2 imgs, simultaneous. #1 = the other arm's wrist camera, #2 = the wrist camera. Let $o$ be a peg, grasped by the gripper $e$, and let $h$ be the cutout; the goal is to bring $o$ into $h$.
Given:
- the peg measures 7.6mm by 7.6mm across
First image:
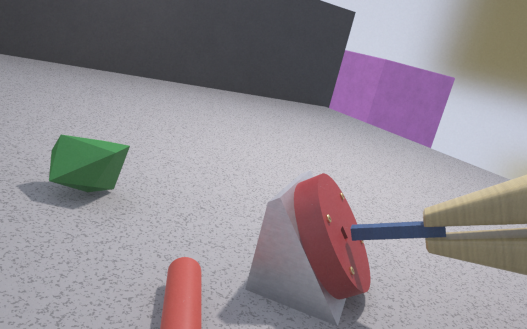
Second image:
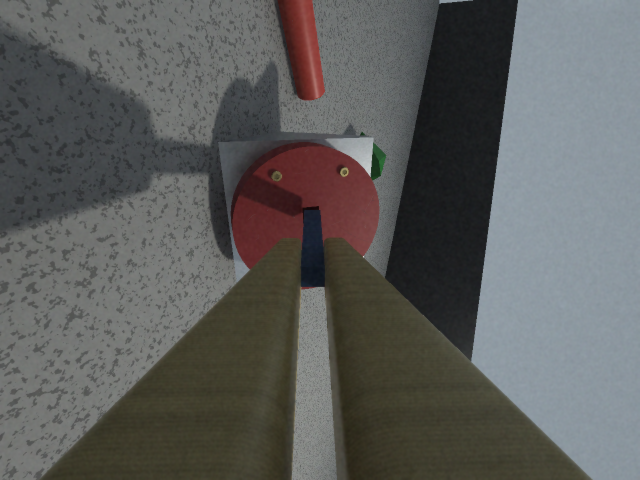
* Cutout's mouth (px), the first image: (344, 233)
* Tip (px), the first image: (351, 232)
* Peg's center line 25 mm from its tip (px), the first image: (394, 230)
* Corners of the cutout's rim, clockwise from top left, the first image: (342, 225), (347, 237), (346, 242), (340, 229)
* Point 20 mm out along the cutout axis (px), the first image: (375, 223)
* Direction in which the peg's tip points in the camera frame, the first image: [-0.94, 0.09, 0.32]
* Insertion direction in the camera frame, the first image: [-0.86, 0.37, 0.35]
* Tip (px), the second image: (312, 217)
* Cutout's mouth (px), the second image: (310, 214)
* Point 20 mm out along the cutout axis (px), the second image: (323, 230)
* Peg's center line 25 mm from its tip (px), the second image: (312, 239)
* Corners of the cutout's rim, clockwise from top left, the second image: (302, 207), (318, 206), (318, 221), (302, 223)
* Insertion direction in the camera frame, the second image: [-0.31, -0.41, 0.86]
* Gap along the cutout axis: 5 mm
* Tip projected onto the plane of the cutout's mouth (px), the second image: (309, 214)
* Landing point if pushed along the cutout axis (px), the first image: (344, 235)

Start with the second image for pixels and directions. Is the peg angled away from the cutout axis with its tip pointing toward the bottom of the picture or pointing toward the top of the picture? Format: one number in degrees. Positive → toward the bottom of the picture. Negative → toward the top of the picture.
0
